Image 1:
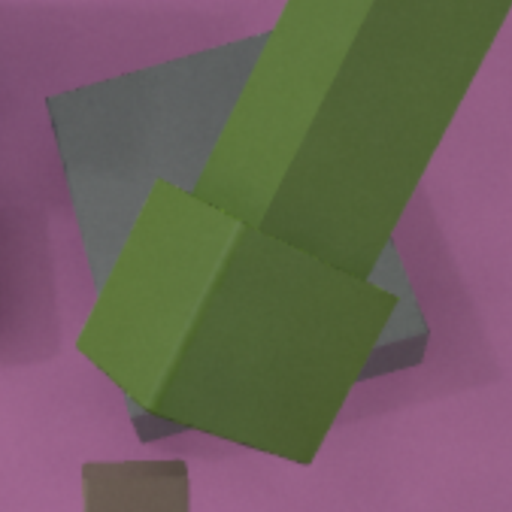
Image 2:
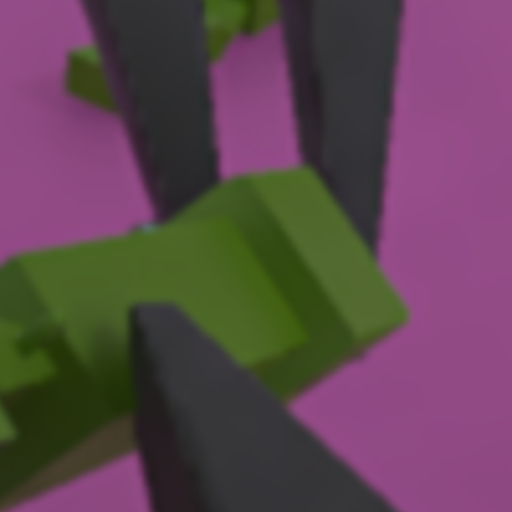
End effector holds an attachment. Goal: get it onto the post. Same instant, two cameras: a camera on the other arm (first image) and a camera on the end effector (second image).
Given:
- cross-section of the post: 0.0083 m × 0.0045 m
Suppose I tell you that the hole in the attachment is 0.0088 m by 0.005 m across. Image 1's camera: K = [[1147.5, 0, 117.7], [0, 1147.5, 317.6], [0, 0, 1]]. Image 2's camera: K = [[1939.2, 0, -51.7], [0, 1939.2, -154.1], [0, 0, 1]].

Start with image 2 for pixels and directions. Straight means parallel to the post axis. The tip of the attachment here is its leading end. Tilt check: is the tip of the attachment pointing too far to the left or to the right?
right
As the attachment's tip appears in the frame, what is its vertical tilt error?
Tip tilted up
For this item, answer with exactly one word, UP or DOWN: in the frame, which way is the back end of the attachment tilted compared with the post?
DOWN
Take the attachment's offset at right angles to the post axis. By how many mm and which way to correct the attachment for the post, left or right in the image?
4.5 mm right
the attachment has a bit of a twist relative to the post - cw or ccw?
ccw
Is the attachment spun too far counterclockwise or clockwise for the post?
Counterclockwise
